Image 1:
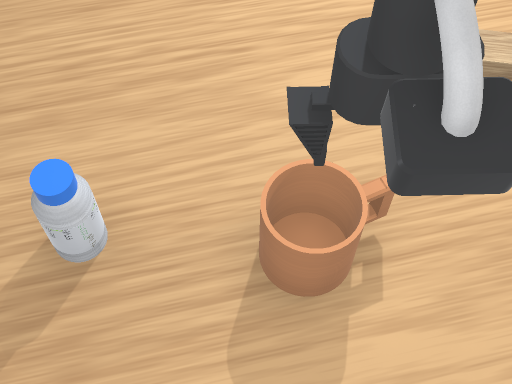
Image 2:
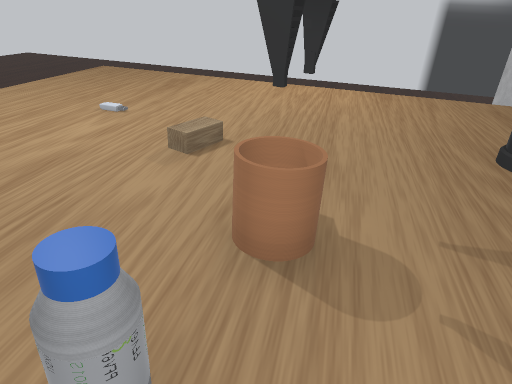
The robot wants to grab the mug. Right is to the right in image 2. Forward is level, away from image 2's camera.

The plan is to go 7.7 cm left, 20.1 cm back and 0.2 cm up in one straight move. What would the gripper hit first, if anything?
Nothing
